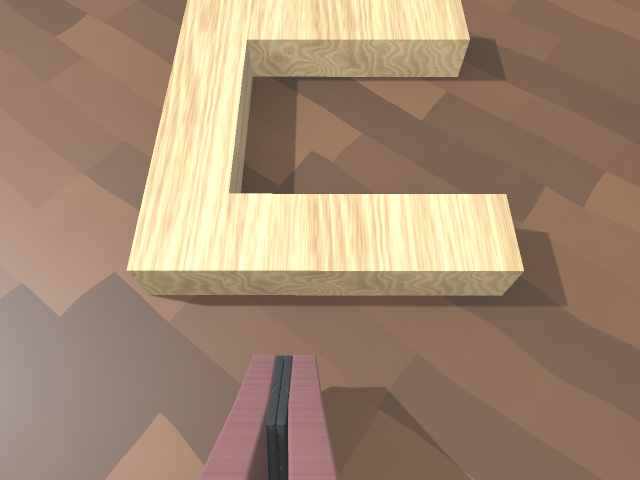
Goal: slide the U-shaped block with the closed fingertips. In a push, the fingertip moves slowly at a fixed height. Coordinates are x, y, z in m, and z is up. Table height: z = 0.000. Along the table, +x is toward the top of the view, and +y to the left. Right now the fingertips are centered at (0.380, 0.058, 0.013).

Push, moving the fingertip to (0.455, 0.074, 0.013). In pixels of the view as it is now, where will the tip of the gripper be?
(250, 174)

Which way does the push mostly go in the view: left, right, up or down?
up

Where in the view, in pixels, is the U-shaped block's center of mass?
(295, 126)

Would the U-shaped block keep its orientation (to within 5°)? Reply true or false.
false
